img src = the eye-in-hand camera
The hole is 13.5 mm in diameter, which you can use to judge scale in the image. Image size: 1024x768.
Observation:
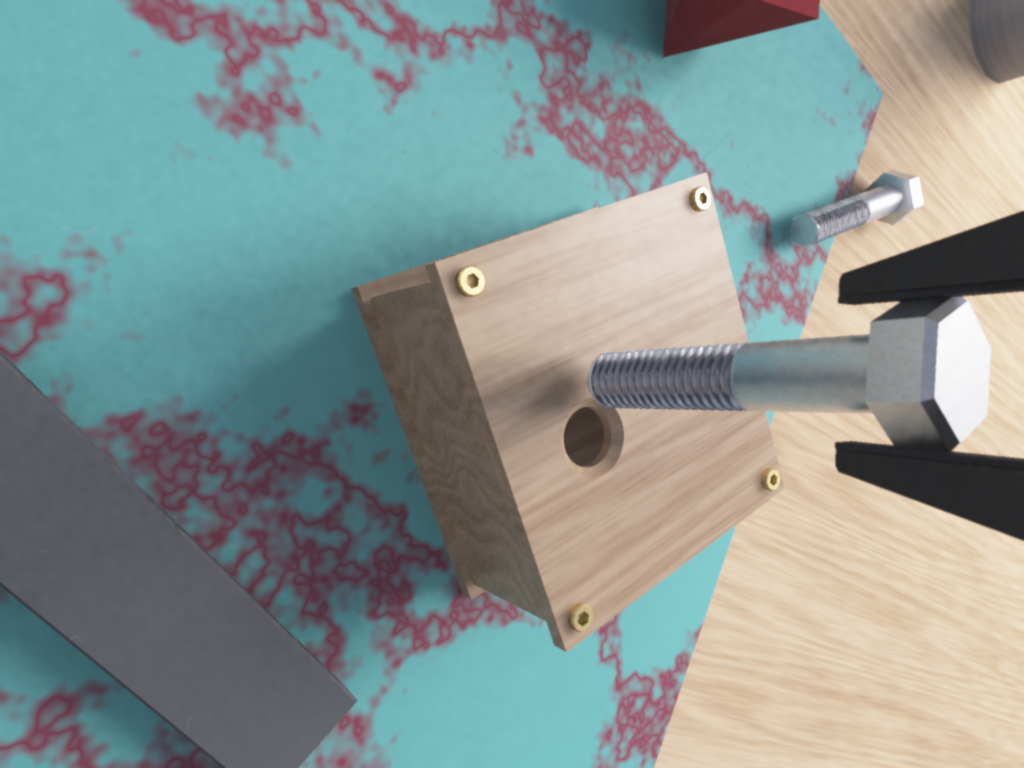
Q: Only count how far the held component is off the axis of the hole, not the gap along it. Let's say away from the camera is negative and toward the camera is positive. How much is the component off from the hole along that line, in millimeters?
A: +2 mm
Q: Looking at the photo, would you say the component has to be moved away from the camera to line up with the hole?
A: Yes
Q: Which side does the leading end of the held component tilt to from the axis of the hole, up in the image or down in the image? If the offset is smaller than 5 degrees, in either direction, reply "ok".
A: ok
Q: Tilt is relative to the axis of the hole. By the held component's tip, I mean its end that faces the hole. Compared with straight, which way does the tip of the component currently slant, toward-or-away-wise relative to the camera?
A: Toward the camera
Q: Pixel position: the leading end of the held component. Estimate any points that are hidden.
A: [607, 380]
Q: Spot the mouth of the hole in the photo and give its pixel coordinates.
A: [593, 437]
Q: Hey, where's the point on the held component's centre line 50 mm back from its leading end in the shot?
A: [839, 374]
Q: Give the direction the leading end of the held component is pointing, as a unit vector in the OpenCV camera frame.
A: [-0.59, 0.01, 0.81]
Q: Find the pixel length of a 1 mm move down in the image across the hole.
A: 4.6
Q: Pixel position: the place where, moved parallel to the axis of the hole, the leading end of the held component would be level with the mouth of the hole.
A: [588, 380]
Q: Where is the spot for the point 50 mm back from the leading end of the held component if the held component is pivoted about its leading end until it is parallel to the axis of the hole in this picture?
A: [827, 381]
